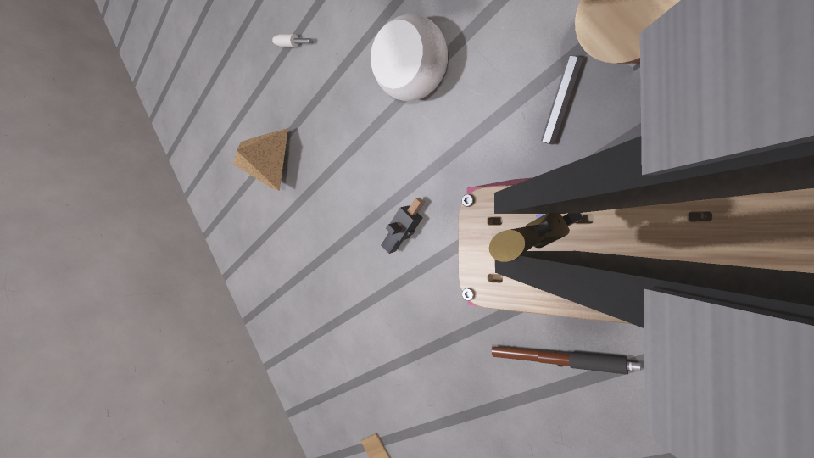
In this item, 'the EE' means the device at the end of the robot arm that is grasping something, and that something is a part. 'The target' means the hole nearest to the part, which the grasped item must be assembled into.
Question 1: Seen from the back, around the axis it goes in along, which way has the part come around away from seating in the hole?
Counterclockwise
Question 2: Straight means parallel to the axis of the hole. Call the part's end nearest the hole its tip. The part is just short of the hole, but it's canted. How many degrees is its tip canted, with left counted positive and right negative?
-4°
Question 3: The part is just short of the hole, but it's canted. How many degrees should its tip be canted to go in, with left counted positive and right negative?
+4°
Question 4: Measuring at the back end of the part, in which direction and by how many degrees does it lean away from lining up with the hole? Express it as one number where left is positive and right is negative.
+4°
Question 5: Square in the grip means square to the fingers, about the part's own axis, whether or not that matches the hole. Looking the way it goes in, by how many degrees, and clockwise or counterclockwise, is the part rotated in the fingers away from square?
It's rotated 26° counterclockwise away from square.
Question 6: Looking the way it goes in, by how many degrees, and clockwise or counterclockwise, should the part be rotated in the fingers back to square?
It should be rotated 26° clockwise back to square.
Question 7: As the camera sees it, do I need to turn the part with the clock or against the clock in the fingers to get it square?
with
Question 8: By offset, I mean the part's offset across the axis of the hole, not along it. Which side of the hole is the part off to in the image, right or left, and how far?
Right, 1.6 mm
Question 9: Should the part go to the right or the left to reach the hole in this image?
The left
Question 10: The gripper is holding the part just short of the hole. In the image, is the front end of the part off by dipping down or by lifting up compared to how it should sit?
up
